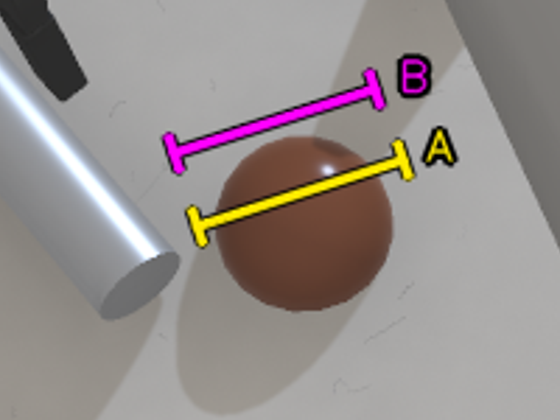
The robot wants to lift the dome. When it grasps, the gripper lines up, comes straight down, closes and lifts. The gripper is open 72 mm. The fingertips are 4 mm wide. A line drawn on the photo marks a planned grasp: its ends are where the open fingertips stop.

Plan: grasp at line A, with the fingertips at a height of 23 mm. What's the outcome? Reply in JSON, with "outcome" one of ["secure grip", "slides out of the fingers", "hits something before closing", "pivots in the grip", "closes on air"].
{"outcome": "slides out of the fingers"}
